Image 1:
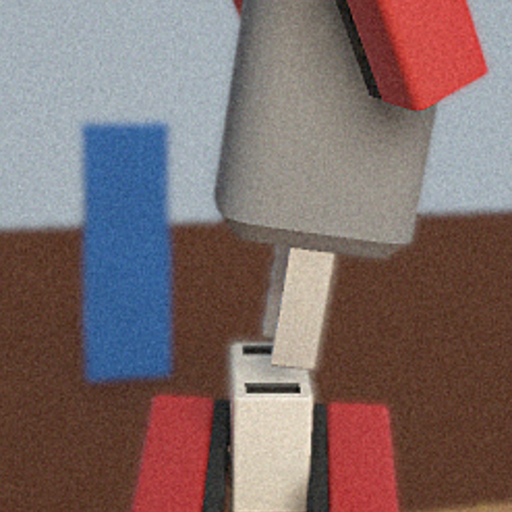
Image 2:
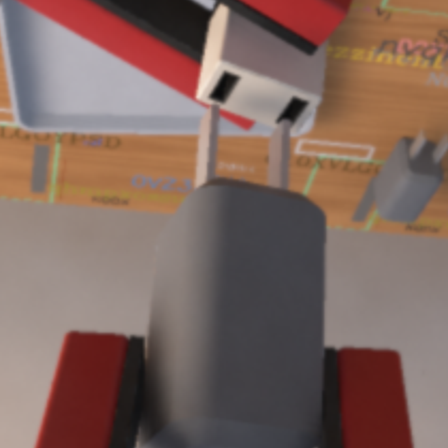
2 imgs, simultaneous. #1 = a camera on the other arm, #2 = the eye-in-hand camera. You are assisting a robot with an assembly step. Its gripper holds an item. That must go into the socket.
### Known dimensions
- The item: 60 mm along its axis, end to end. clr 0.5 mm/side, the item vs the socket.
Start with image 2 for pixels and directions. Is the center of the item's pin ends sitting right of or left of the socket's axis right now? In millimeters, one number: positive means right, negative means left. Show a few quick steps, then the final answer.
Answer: Tip at (245, 119), socket at (258, 100)
Gap along the axis ≈ 3.1 mm
Pushed straight in, it lands at (247, 105)
Its miss has a component of 10.0 px left
Scale that way ≈ 5.81 px/mm
Offset = 10.0 / 5.81 = 1.7 mm
Answer: -1.7
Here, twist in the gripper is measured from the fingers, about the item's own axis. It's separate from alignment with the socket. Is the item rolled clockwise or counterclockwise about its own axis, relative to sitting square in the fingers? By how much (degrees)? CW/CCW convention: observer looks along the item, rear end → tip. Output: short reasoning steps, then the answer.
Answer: Across its tip, its midline runs from (206, 110) to (284, 127)
Square in the fingers, that would run from (204, 116) to (287, 121)
So it's rolled about 18° clockwise
Answer: 18° clockwise
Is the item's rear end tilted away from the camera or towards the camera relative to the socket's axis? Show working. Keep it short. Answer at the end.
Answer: Tip at (245, 119)
50 mm back along its center line: (229, 404)
If it were straight, that would be at (207, 379)
The difference has a component of 27.1 px away from the camera
At about 3.18 px/mm, that's 27.1 / 3.18 = 8.5 mm
Its rear end leans asin(8.5 / 50) = 10° that way, so its tip points towards the camera
Answer: Away
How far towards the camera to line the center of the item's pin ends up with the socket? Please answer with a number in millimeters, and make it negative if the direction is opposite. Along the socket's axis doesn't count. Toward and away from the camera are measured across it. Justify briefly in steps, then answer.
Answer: Image 2: tip at (245, 119), socket at (258, 100)
Image 1: tip at (286, 353), socket at (270, 368)
Let g be the gap along the axis, d the offset away from image 2's camera, and s the offset to the right in image 2
s ≈ -1.7 mm
In image 2 it looks 3.5 mm out along the axis: 0.75 g + 0.66 d = 3.5
In image 1 it looks 2.3 mm across the axis (right is positive): 0.93 d - 0.37 s = 2.3
Solving: g = 3.1 mm, d = 1.8 mm
Answer: 1.8
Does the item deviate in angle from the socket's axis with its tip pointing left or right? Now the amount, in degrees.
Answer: 4° left
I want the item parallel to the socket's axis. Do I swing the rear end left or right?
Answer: Left
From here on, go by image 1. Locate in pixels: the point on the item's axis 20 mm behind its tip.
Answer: (308, 222)
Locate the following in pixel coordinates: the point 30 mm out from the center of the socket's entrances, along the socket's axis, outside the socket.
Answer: (276, 177)
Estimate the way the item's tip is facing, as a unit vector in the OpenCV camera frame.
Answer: [-0.16, 0.97, 0.20]
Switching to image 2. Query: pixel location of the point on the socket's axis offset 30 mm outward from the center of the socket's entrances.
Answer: (238, 243)
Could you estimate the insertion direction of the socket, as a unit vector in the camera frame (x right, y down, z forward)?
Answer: [0.11, -0.77, 0.62]
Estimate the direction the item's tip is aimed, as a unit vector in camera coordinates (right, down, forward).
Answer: [0.05, -0.88, 0.48]
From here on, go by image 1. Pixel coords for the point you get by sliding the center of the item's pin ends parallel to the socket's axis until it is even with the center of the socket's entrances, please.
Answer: (285, 371)
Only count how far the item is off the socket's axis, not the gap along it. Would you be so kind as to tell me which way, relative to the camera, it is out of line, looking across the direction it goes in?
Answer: Toward the camera
